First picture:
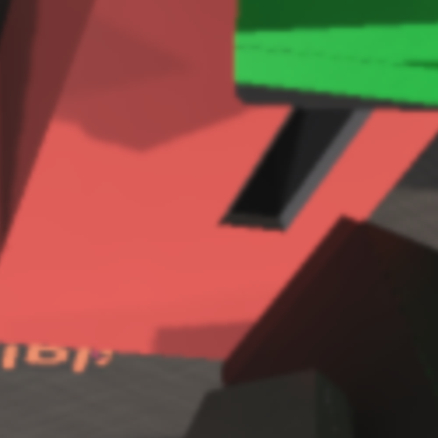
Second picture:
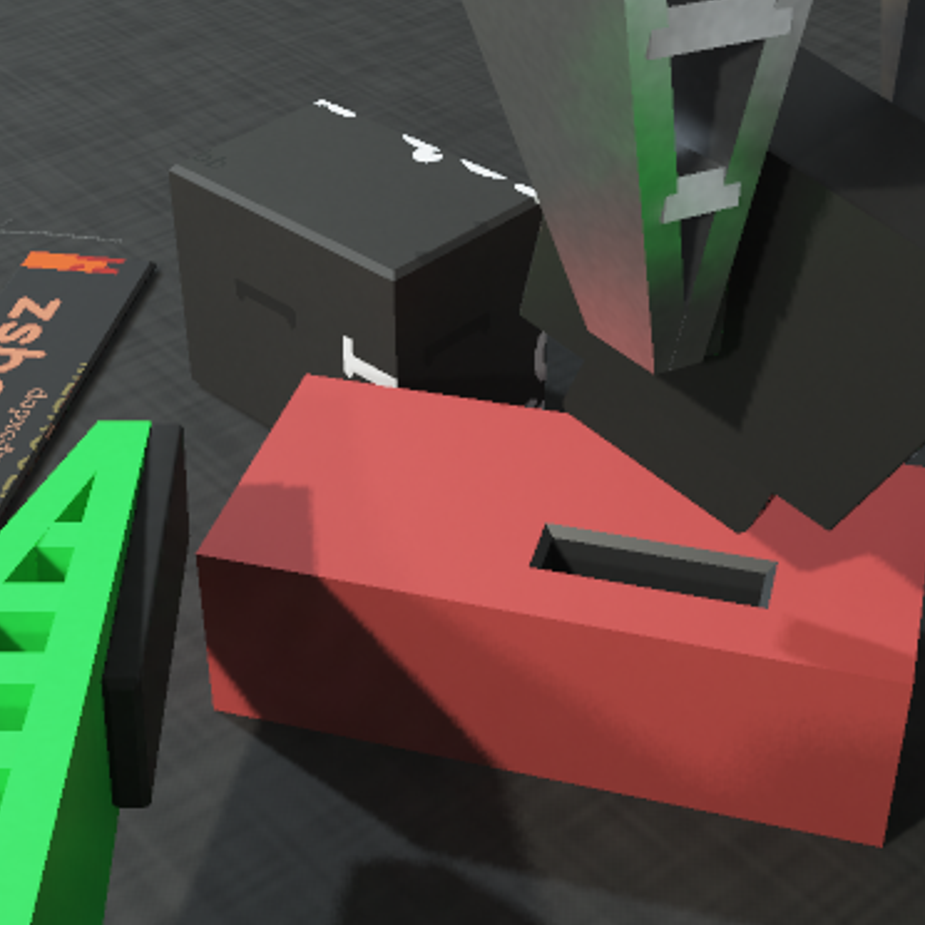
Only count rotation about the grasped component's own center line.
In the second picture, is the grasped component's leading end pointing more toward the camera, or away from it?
away
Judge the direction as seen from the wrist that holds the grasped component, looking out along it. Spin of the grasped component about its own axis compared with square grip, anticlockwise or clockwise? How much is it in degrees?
25 deg anticlockwise
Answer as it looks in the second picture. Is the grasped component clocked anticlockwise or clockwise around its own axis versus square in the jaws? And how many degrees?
25 deg anticlockwise
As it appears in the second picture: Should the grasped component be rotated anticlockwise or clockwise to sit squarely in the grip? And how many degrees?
25 deg clockwise
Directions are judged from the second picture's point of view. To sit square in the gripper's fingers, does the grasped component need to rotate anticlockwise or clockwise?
clockwise
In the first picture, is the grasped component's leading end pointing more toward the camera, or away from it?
away
